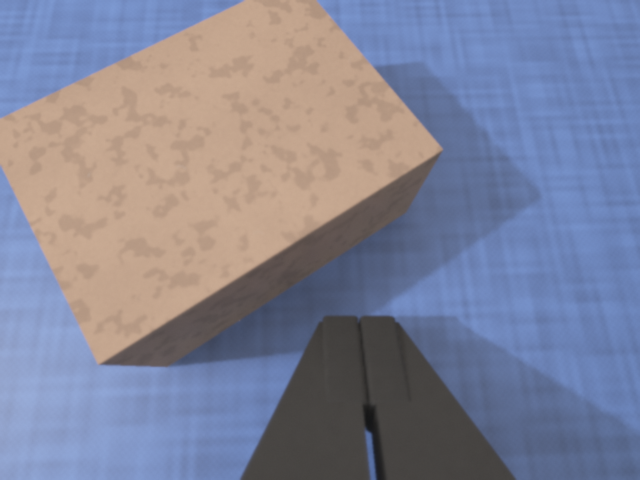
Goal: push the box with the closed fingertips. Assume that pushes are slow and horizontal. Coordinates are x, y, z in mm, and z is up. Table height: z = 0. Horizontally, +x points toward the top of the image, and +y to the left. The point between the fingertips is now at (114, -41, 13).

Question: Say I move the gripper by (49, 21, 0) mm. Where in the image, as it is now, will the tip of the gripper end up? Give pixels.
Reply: (269, 136)

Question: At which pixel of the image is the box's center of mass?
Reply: (229, 177)

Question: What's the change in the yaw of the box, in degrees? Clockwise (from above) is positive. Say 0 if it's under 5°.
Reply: -28

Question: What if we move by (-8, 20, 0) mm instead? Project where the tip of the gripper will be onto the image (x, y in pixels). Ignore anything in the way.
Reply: (264, 370)

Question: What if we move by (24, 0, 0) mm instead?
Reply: (354, 229)

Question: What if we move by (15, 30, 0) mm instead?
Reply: (227, 265)

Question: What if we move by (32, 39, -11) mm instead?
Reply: (205, 213)
